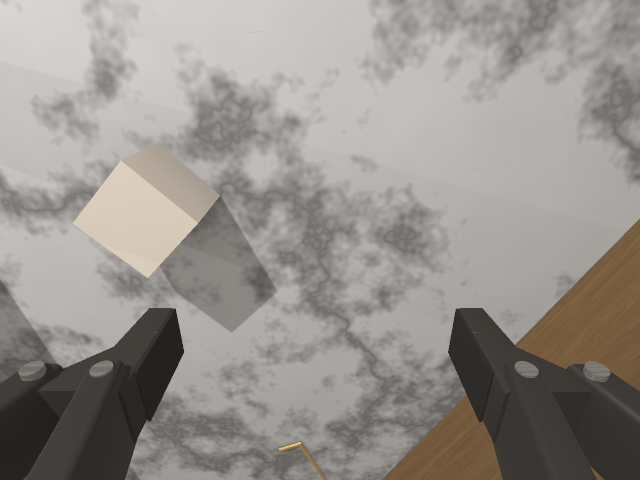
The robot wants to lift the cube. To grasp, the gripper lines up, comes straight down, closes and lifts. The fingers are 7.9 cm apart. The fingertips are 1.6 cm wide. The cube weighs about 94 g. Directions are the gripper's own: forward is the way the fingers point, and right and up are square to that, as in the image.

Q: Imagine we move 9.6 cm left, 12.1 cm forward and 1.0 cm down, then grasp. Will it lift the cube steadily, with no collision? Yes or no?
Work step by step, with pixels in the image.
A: Open fingertips: (91, 214) and (223, 214)
Their height above the table: 2.0 cm
Way in: clear.
The fingers overlap it by 2.7 cm from their tips.
Width at the pads: 6.5 cm
Once gripped, the pads press on it head-on.
Weight: about 94 g
Center of mass: (153, 208), 0.5 cm horizontally from the middle of where it's gripped
The pads can hold that.
Answer: Yes

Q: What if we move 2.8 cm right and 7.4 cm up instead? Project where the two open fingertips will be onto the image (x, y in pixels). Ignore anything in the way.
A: (258, 45) and (637, 44)

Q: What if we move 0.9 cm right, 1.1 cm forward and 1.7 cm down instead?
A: (226, 351) and (461, 352)

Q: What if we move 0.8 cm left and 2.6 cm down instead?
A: (168, 397) and (414, 397)
